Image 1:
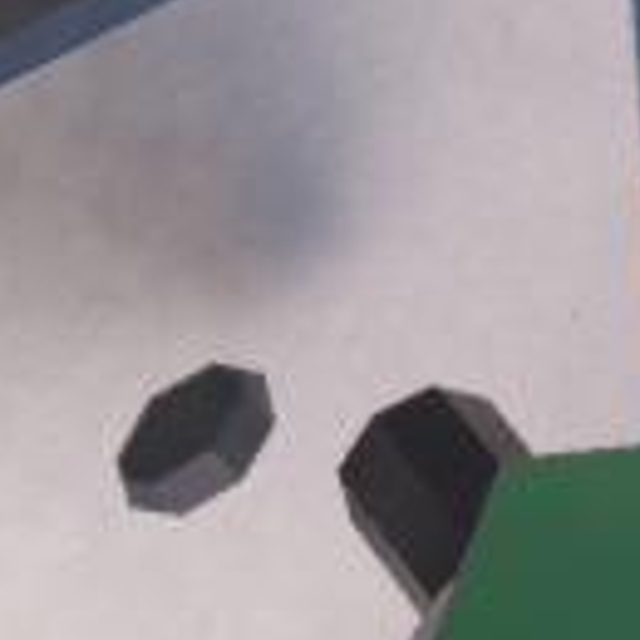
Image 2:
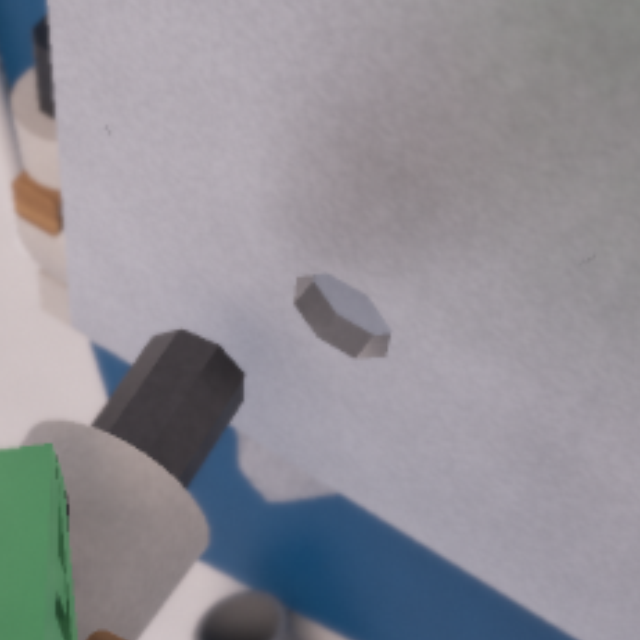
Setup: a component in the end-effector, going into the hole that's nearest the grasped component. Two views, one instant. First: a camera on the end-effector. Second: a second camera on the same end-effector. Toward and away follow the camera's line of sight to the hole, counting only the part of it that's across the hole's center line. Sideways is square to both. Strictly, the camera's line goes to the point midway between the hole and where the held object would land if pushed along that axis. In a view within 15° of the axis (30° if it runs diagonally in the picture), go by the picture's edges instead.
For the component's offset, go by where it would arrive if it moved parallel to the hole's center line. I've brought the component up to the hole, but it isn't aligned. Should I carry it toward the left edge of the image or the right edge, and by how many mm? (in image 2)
The right edge, 6.3 mm

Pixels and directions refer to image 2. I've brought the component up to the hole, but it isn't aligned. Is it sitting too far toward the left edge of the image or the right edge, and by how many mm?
The left edge, 6.3 mm

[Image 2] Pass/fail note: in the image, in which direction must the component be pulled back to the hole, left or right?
Right

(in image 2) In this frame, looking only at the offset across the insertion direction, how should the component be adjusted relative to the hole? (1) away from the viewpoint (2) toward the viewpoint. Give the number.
2

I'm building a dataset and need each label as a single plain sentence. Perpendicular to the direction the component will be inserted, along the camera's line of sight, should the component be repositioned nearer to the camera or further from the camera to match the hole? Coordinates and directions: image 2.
It should be repositioned nearer to the camera.

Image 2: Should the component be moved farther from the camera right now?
No

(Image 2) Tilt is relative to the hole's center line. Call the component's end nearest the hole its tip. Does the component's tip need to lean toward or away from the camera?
It needs to lean toward the camera.

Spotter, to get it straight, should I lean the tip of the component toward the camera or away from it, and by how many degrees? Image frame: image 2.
Toward the camera, 3°

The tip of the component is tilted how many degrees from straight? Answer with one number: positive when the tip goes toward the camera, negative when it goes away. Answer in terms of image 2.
-3°

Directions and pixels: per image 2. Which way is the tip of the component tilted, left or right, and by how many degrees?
Left, 7 degrees
